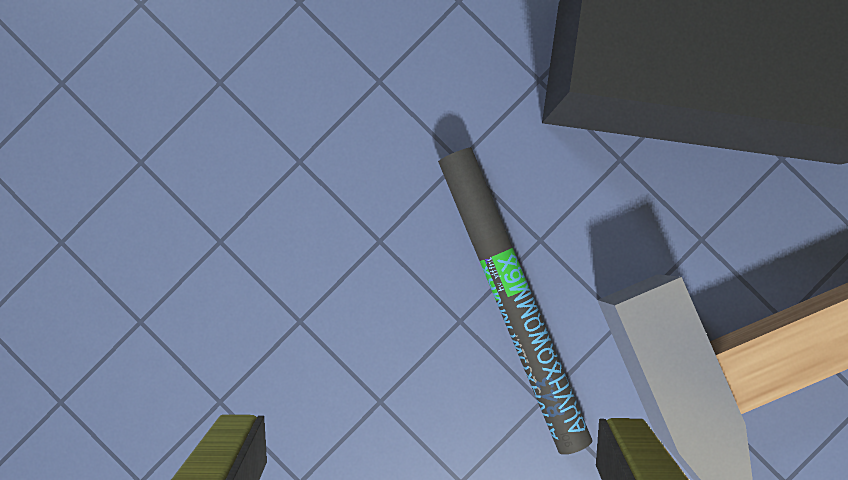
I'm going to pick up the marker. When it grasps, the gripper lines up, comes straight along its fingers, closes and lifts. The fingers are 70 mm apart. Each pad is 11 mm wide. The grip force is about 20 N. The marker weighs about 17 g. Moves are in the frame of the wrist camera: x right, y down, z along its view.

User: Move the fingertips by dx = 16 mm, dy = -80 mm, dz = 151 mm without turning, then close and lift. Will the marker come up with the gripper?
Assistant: No

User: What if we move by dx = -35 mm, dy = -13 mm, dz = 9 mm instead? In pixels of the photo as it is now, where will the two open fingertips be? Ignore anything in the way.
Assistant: [120, 370] and [431, 372]

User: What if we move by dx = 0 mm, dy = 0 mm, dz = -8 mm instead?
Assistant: [257, 449] and [606, 452]

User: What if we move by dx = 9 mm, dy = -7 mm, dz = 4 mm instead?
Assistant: [312, 403] and [635, 406]

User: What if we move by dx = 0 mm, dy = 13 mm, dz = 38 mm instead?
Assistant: [299, 445] and [560, 447]
